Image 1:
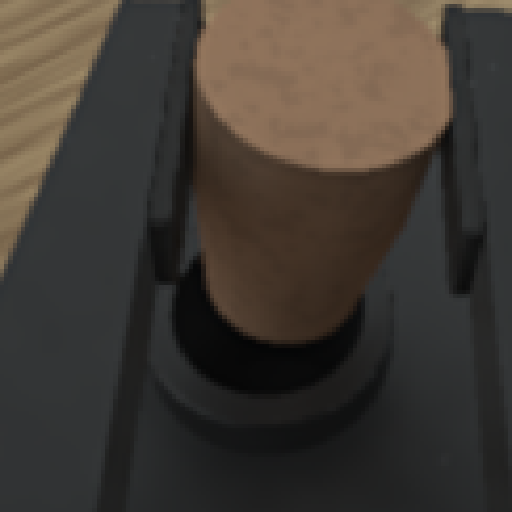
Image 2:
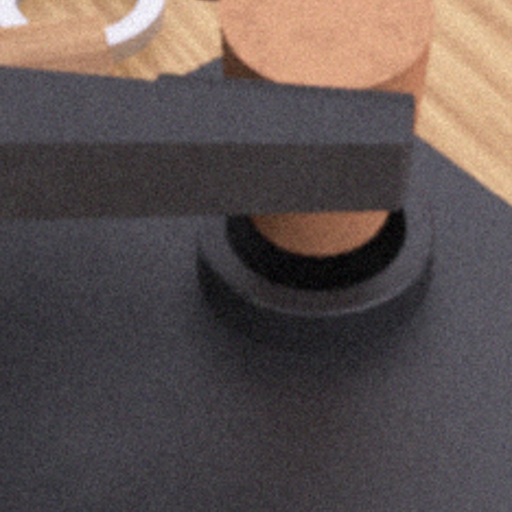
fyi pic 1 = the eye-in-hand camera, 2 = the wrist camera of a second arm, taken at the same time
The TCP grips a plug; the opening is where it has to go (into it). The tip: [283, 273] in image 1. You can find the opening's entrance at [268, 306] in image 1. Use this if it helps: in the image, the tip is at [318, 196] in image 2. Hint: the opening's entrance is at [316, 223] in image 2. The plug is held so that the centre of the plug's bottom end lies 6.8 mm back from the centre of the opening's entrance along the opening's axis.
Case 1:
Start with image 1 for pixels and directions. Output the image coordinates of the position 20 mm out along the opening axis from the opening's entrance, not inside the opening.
[261, 207]
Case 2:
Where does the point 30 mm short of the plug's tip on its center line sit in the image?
[321, 100]
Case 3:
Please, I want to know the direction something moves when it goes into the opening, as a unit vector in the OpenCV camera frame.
[0.00, 0.68, 0.73]
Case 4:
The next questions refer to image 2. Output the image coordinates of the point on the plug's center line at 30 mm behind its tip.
[326, 35]
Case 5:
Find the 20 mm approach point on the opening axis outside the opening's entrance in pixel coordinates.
[321, 106]
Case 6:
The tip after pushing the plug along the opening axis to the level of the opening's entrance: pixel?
[316, 234]
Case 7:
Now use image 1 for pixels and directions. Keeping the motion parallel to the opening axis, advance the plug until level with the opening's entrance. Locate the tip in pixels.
[285, 304]
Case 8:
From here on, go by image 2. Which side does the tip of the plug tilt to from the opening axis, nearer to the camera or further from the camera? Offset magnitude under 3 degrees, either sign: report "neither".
Further
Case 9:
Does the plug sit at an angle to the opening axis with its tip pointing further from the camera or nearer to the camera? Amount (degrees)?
Further, 8 degrees
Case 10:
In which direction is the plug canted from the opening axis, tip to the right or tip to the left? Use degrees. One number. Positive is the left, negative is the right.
0
